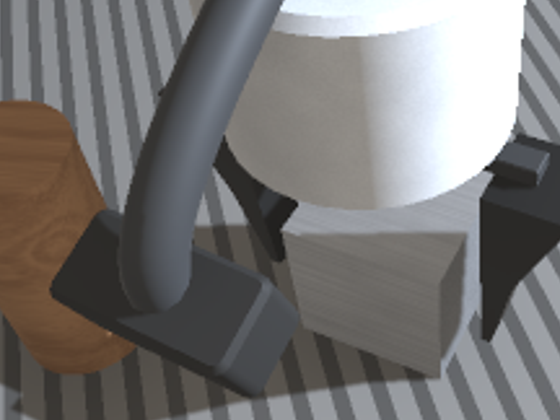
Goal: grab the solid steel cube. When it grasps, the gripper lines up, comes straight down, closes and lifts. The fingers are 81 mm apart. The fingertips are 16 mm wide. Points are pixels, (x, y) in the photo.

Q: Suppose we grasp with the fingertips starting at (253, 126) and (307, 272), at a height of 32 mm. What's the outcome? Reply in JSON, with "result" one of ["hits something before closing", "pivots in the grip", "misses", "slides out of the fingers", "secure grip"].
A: {"result": "hits something before closing"}
